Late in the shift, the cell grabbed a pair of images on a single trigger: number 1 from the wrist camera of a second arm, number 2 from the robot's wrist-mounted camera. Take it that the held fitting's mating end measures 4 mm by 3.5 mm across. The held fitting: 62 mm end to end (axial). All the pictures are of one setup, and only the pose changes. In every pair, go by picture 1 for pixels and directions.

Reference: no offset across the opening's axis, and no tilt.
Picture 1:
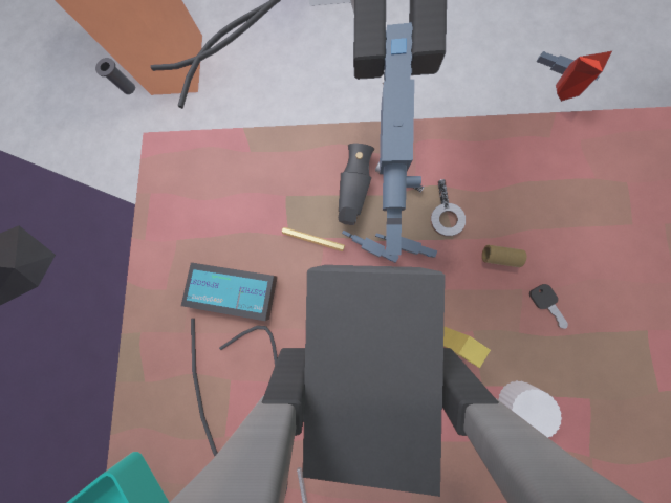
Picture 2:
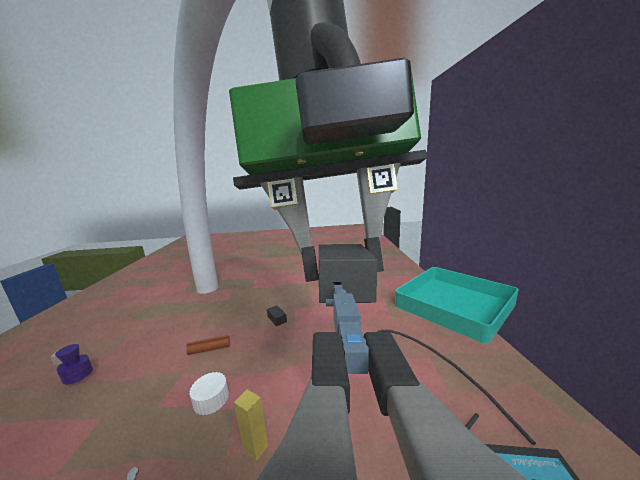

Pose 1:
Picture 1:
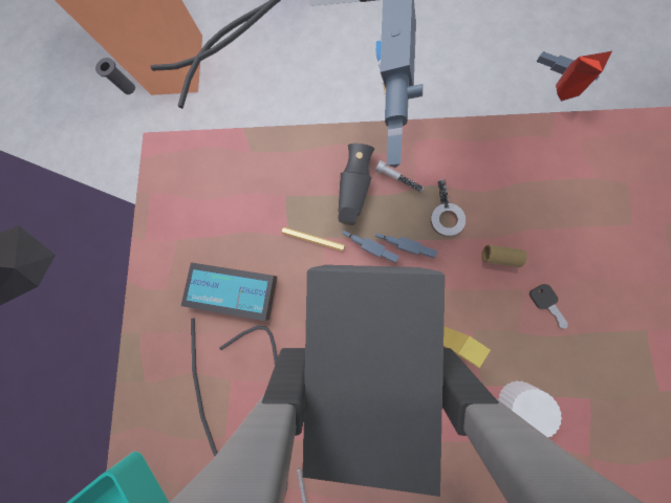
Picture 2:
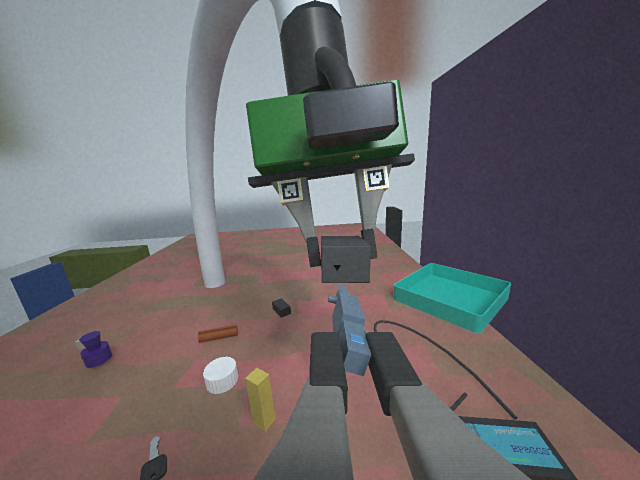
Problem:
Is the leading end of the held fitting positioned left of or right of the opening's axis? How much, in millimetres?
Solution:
0.1 mm left
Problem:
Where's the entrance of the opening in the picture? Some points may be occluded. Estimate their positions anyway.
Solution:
[392, 267]
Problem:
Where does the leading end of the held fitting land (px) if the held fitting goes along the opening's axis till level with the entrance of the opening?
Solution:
[392, 267]

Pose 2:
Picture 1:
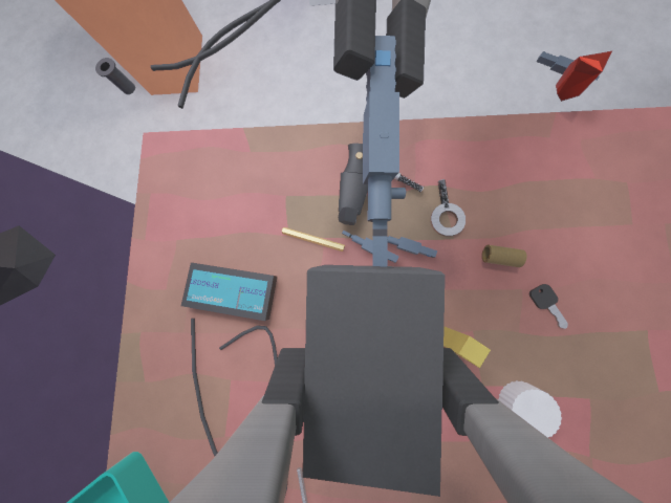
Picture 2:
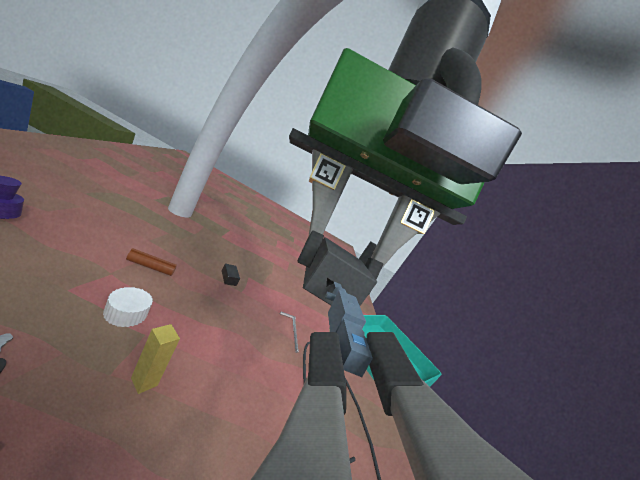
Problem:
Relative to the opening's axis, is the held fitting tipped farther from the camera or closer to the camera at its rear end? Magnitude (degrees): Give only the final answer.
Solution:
0 degrees
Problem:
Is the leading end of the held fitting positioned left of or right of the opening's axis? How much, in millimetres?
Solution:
3.7 mm left
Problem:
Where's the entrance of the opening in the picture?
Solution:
[392, 267]
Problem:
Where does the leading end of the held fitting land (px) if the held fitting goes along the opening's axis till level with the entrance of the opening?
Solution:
[379, 267]

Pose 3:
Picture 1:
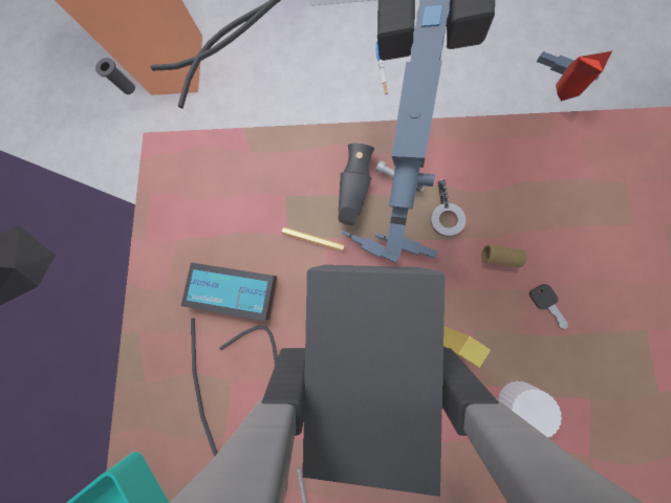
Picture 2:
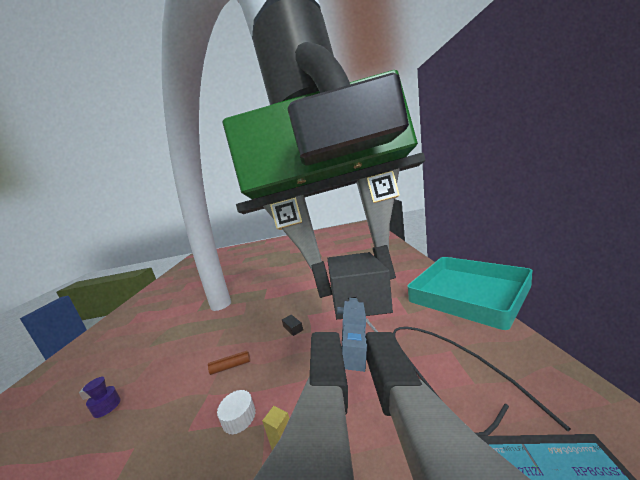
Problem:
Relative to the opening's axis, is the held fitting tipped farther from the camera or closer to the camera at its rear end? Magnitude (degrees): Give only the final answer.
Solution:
8 degrees closer
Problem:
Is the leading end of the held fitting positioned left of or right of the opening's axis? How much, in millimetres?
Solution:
0.0 mm
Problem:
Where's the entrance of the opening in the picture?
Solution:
[392, 267]
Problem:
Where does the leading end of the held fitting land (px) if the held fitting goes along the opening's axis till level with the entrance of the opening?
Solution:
[392, 267]

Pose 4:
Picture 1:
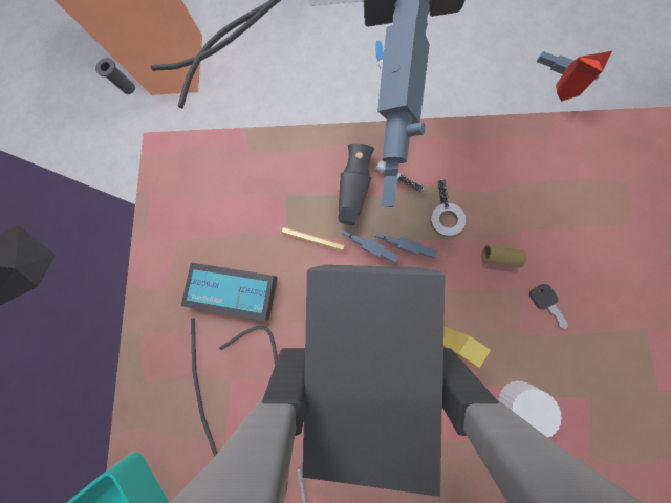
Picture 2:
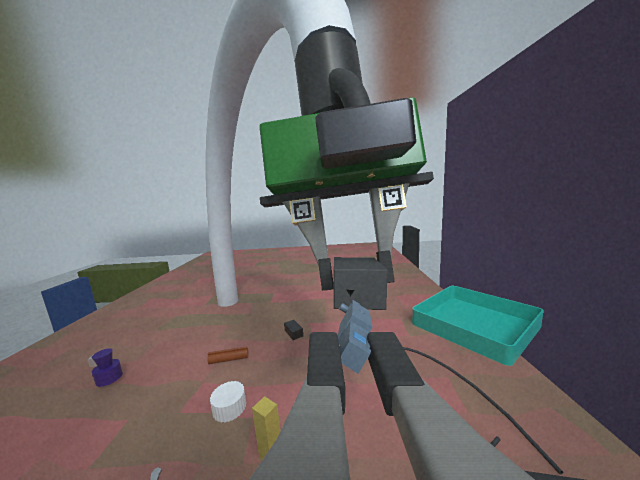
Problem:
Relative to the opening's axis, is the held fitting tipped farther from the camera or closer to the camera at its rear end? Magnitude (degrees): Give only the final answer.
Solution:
5 degrees closer
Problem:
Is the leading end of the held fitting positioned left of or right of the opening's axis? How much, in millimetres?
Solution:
1.3 mm left
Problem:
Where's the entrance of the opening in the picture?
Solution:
[392, 267]
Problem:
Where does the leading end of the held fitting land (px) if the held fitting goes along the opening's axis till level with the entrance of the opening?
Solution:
[387, 267]

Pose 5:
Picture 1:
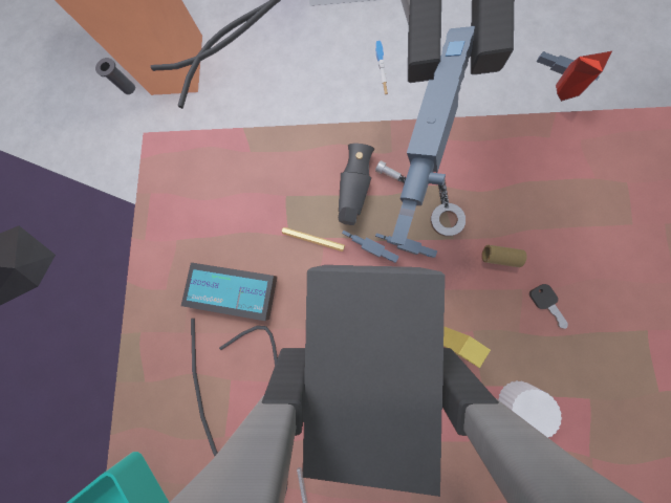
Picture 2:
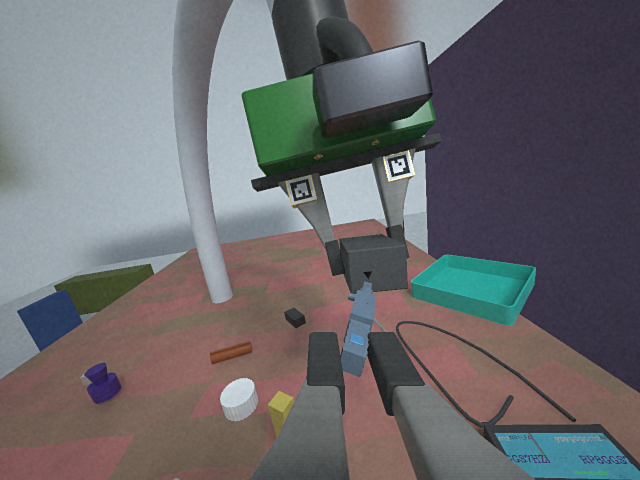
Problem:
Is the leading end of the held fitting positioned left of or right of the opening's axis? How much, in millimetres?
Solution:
1.4 mm right
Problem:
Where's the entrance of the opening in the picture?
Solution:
[392, 267]
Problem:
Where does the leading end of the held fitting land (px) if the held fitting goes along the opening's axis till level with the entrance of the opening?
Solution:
[397, 267]
